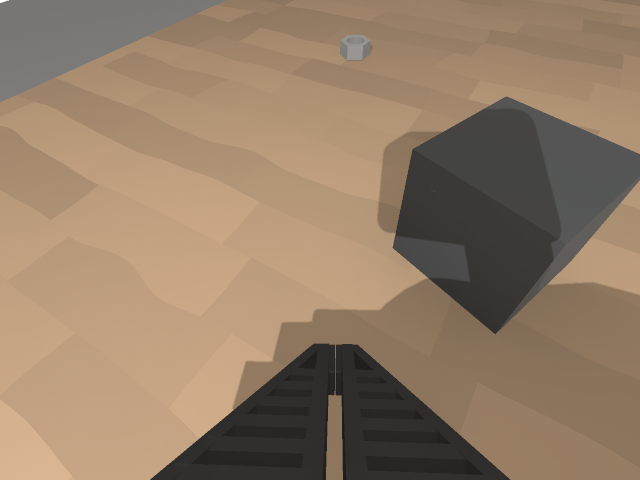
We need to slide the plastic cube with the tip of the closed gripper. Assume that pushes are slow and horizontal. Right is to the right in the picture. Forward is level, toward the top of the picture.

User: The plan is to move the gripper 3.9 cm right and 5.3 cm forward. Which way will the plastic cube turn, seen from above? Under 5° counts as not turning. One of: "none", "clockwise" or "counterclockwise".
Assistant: clockwise
